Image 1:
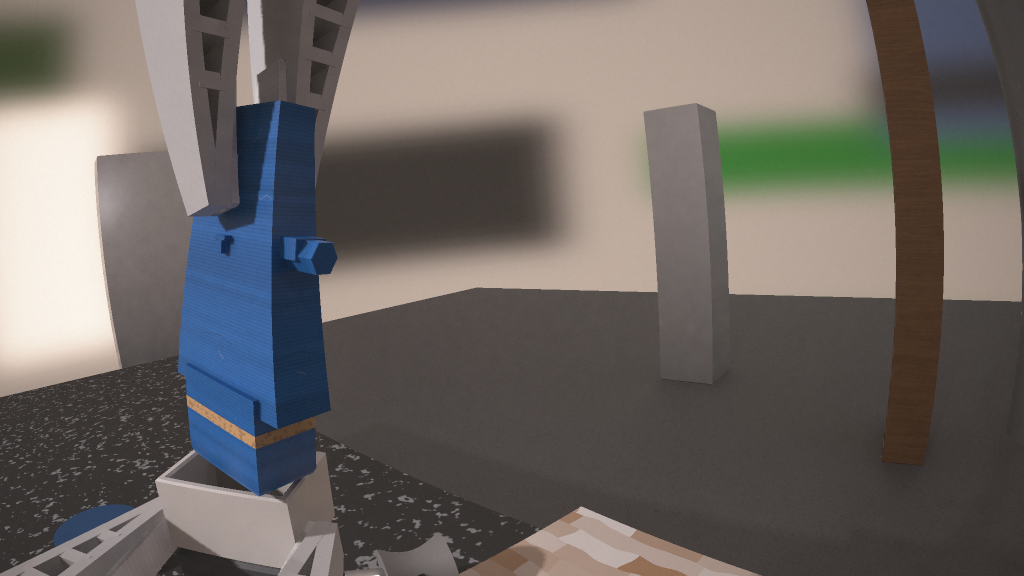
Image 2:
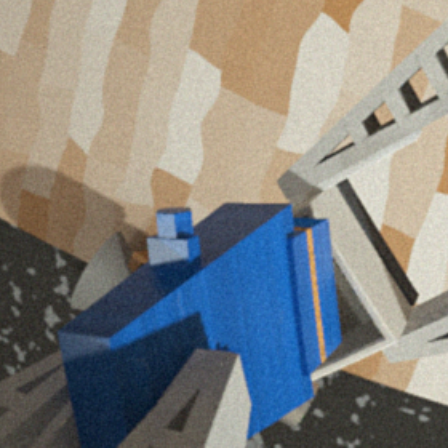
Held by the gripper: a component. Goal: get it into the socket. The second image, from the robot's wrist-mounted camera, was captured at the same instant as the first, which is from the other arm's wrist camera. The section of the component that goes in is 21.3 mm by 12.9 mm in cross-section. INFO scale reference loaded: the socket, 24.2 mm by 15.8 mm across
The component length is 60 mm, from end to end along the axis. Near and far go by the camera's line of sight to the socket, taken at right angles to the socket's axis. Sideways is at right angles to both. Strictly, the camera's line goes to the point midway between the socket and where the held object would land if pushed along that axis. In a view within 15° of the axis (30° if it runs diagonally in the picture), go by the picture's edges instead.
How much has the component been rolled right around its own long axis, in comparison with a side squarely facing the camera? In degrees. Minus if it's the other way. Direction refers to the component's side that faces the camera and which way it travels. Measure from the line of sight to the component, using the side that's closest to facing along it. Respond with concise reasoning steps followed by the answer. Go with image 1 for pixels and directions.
Across its tip, its midline runs from [224, 472] to [276, 452]
Square to the camera, that would run from [218, 463] to [284, 461]
So it's rolled about 35° right
Final answer: +35
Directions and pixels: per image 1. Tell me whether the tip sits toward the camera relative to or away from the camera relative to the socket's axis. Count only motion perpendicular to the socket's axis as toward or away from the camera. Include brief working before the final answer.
Image 1: tip at [251, 462], socket at [240, 466]
Image 2: tip at [300, 278], socket at [307, 297]
Let g be the gap along the axis, d the offset away from image 1's camera, and s the offset to the right in image 1
s ≈ 2.2 mm
In image 1 it looks 0.4 mm out along the axis: 0.9 g + 0.43 d - 0.01 s = 0.4
In image 2 it looks -1.8 mm out along the axis: 0.48 g + 0.86 d + 0.16 s = -1.8
Solving: g = 2.3 mm, d = -3.8 mm
Final answer: toward
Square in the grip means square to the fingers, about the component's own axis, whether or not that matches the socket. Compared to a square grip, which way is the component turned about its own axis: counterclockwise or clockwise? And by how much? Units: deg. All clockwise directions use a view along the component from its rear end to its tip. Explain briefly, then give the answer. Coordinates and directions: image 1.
Across its tip, its midline runs from [224, 472] to [276, 452]
Square in the fingers, that would run from [223, 471] to [278, 453]
So it's rolled about 4° counterclockwise
Final answer: 4 degrees counterclockwise
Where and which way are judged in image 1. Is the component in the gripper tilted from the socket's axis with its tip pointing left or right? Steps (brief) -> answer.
Tip at [251, 462]
50 mm back along its center line: [254, 172]
If it were straight, that would be at [224, 172]
The difference has a component of 28.7 px right
At about 5.99 px/mm, that's 28.7 / 5.99 = 4.8 mm
Its rear end leans asin(4.8 / 50) = 6° that way, so its tip points left
Final answer: left
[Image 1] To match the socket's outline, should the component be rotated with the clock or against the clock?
against
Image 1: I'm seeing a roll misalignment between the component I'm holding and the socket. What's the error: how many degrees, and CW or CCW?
26° CW
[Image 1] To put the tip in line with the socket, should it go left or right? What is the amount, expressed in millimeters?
2.2 mm left
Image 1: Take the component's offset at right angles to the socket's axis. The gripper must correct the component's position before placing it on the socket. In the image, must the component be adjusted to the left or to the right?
To the left
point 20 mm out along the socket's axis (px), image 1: [223, 363]
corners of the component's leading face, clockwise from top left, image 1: [194, 450], [245, 434], [313, 472], [259, 496]
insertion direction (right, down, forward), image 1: [0.00, 0.99, 0.15]
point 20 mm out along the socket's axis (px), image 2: [269, 346]
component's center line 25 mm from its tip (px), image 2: [237, 323]
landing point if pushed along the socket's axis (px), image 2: [304, 273]
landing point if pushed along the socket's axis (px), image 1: [253, 473]
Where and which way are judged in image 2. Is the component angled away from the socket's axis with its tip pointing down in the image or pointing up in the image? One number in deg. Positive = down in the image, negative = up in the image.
+5
